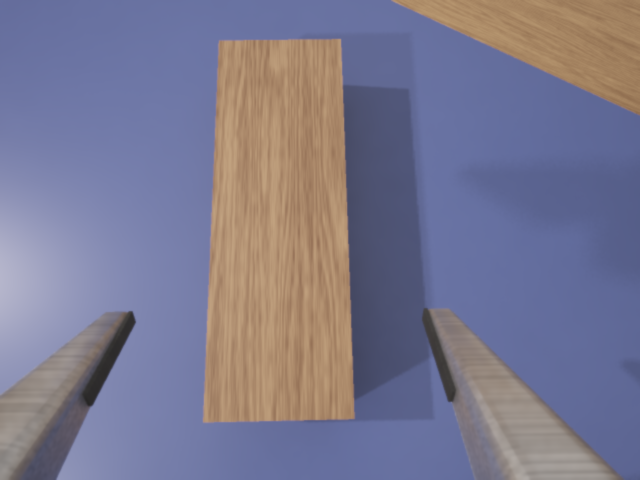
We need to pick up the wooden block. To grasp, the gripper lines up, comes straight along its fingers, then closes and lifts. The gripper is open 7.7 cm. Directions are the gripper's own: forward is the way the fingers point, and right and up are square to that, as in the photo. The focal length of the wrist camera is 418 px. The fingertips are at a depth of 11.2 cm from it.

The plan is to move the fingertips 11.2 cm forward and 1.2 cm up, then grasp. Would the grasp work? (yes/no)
no

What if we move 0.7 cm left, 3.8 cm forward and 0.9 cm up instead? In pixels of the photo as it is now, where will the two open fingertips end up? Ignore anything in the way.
(149, 218) and (380, 217)

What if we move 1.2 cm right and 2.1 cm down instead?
(193, 370) and (454, 367)
